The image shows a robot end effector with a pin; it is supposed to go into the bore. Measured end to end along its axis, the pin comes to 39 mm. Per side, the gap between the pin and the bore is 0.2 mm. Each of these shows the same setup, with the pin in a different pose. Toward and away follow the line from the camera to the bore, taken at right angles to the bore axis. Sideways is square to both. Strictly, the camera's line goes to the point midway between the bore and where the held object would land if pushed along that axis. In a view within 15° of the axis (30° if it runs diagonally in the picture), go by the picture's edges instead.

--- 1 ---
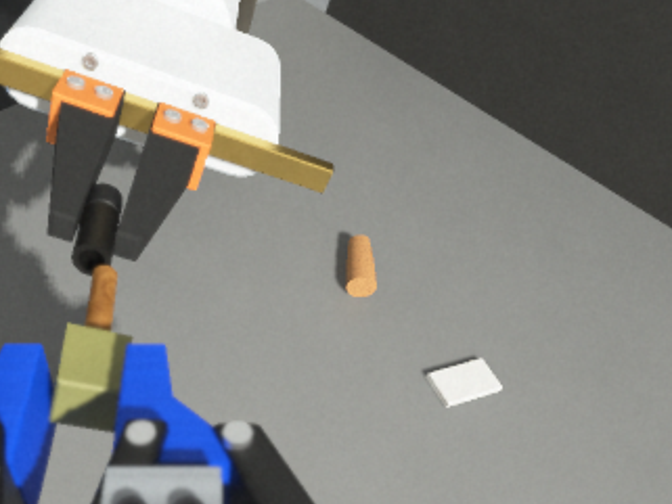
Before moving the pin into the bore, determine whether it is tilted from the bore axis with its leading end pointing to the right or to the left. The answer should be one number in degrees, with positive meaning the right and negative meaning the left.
-2

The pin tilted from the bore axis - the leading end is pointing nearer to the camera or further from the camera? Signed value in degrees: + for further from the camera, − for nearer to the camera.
-1

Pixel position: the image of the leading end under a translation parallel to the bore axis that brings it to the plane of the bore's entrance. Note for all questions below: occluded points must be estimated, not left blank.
(107, 261)

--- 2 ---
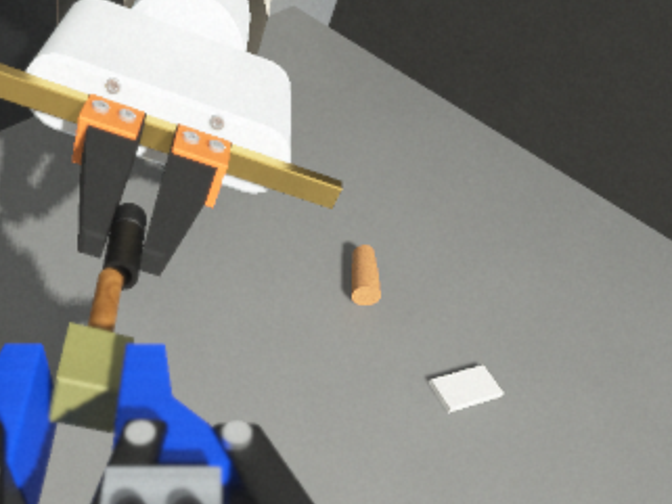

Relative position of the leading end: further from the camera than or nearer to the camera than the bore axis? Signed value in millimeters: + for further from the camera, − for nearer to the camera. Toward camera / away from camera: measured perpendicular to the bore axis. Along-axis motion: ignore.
-7.4

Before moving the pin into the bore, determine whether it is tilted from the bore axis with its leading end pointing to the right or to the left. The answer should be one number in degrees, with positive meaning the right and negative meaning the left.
0

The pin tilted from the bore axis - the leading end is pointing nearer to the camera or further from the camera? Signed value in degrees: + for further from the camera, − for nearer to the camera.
0

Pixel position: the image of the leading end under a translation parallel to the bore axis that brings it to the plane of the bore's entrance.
(115, 249)

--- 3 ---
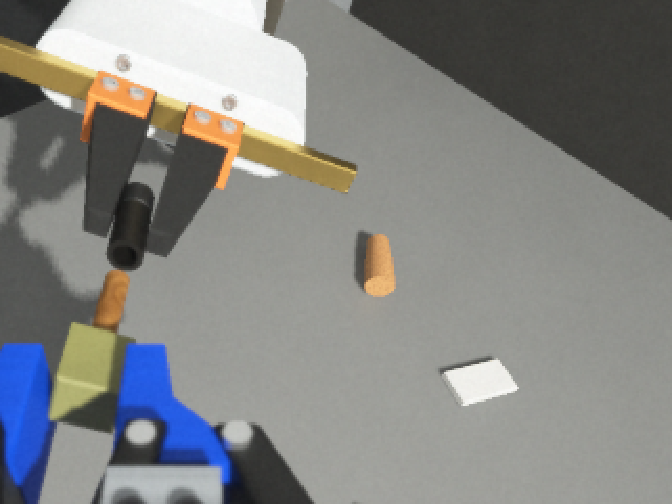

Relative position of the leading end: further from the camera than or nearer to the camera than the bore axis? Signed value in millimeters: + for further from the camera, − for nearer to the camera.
-1.9

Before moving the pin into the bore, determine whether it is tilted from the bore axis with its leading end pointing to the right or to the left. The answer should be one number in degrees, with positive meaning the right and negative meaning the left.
1

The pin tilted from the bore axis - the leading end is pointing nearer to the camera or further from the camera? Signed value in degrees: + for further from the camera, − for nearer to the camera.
1

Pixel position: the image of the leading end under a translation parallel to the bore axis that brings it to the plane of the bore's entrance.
(123, 249)

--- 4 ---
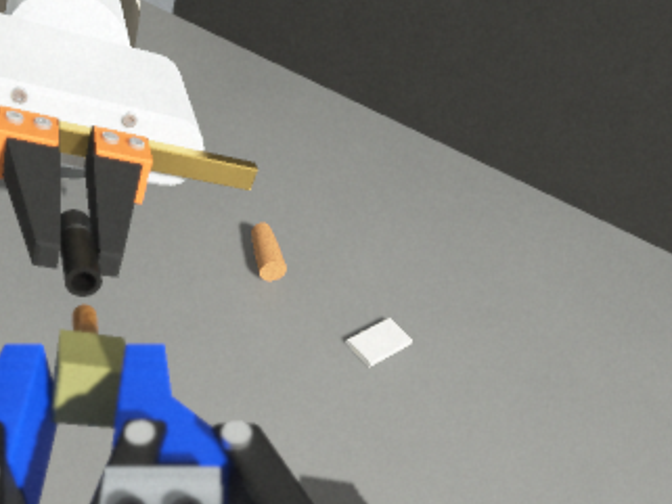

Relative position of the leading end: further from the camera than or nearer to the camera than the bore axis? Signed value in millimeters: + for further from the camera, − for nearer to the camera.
0.2

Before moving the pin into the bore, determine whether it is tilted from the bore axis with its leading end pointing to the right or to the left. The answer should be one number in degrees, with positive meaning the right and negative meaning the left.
2

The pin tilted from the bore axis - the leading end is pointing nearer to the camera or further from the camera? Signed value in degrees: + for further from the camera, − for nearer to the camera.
18

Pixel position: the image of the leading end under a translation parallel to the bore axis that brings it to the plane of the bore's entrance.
(79, 283)

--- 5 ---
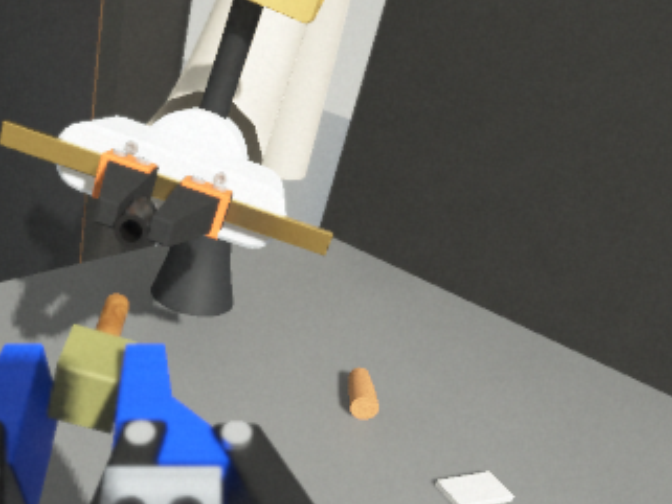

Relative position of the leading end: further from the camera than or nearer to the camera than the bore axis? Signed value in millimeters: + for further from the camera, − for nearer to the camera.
9.1

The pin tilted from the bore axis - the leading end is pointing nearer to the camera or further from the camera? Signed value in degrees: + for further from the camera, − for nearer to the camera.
-8

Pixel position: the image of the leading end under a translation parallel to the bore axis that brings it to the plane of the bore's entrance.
(133, 269)

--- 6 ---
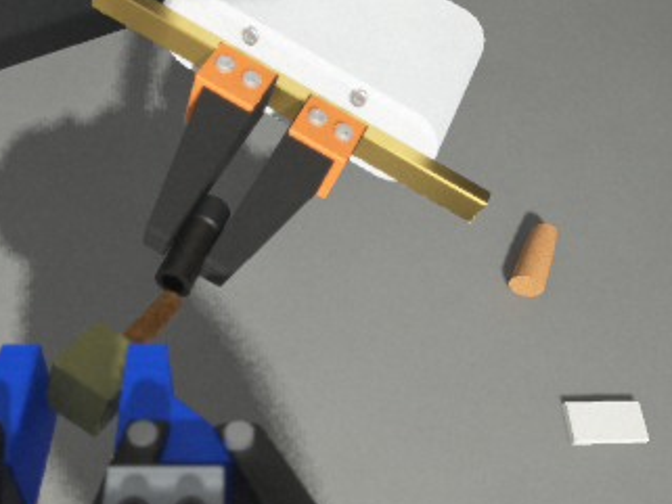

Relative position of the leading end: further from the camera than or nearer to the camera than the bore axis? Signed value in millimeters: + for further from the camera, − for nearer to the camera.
-0.8

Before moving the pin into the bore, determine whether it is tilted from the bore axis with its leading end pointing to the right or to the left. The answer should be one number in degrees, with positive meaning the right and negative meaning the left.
11

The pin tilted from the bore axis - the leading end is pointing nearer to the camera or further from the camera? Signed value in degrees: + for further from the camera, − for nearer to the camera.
16

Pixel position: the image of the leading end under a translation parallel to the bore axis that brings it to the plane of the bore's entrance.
(179, 285)

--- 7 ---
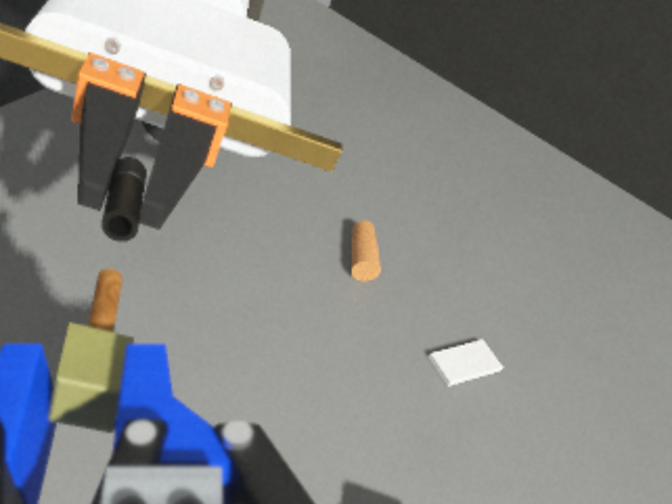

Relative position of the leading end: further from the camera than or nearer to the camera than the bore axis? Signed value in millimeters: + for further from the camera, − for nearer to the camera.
0.0

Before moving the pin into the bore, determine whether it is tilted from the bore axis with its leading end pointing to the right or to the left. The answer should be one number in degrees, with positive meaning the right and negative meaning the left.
0

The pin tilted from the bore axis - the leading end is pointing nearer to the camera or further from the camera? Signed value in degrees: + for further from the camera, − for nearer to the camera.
0

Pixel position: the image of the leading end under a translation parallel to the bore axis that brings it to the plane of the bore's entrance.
(119, 226)

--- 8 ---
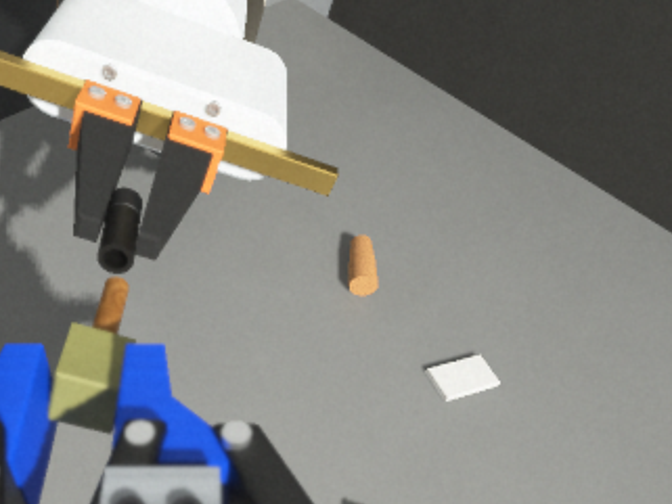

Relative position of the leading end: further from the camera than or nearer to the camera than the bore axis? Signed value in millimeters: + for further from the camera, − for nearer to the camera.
-4.0

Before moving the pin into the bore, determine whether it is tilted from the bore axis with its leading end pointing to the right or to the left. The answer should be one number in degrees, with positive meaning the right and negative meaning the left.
3

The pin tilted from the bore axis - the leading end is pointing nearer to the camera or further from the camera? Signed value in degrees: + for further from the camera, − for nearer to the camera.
4

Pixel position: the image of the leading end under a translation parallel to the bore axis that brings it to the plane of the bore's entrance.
(123, 247)
